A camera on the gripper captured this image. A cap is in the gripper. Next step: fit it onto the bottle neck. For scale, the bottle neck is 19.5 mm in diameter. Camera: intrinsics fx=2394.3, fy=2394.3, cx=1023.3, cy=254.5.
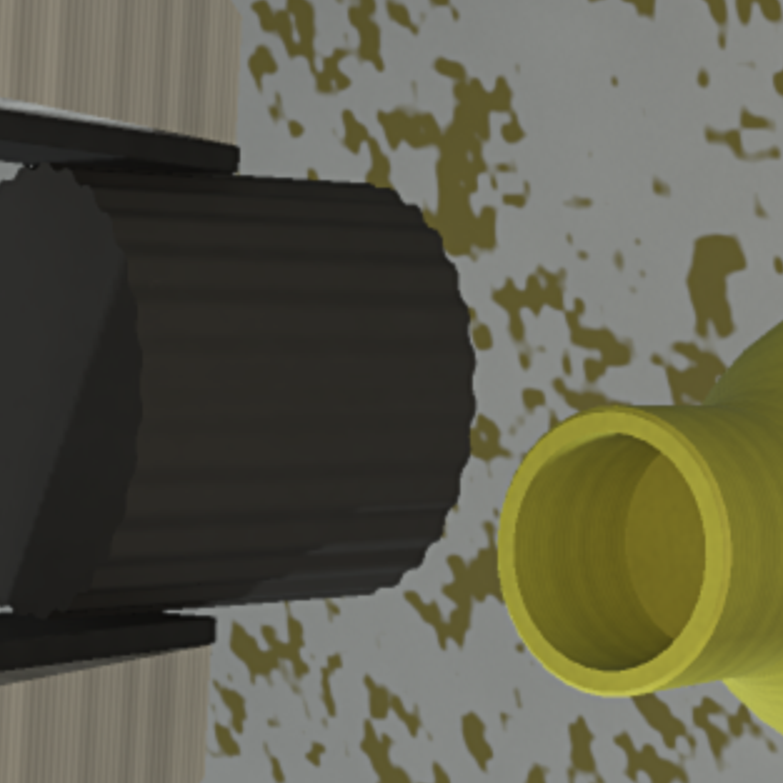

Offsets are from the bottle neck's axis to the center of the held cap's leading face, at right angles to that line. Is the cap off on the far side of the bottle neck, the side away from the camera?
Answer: Yes
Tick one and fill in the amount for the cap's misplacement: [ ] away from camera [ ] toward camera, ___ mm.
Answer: Away from camera, 4.3 mm
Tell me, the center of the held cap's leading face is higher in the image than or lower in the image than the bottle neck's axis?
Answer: Higher
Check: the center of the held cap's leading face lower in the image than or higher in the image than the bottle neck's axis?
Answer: Higher
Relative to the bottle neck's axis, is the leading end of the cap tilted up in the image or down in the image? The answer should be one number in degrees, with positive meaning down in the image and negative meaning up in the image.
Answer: 0
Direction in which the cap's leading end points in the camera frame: [0.68, 0.03, 0.73]
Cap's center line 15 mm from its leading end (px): [123, 389]
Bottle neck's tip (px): [607, 551]
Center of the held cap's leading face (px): [357, 388]
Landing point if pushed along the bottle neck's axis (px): [552, 390]
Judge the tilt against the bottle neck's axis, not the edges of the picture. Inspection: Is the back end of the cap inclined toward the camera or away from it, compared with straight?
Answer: The back end is inclined 15° away from the camera.
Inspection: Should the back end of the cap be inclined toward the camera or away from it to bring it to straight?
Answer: The back end should be inclined 15° toward the camera.
